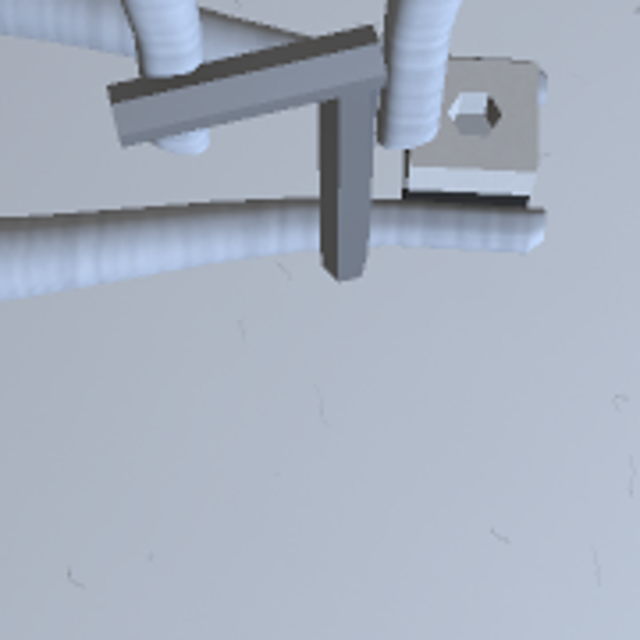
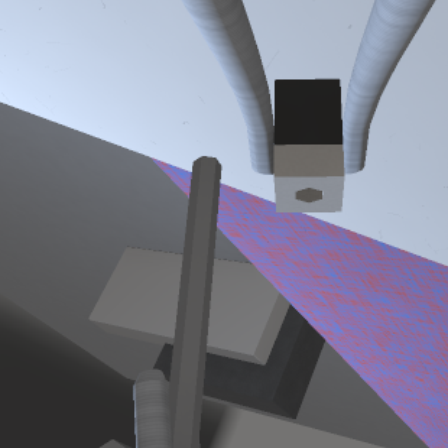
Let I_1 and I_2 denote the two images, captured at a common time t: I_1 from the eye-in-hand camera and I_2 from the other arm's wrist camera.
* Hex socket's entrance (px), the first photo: (475, 113)
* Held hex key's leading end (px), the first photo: (344, 261)
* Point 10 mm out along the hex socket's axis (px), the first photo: (482, 78)
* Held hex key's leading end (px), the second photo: (207, 162)
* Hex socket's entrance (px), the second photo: (309, 195)
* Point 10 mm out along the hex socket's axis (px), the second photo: (309, 240)
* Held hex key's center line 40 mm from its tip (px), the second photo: (187, 375)
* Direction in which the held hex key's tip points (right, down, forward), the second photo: [0.02, -0.86, 0.51]
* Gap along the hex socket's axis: 0.7 mm
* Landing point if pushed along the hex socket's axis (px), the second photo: (207, 159)
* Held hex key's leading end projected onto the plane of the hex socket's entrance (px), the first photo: (344, 263)

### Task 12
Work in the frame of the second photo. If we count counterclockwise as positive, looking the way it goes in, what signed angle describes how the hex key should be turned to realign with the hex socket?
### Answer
-17°

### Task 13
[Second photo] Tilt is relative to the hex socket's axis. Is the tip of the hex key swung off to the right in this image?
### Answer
Yes.

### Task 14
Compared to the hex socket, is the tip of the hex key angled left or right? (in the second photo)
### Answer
Right.

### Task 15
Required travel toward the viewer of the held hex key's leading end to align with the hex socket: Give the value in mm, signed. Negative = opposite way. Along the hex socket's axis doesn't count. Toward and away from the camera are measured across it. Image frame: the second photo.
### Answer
-12.9

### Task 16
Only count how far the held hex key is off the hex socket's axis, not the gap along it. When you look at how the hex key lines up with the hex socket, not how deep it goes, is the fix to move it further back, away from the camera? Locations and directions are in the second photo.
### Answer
Yes
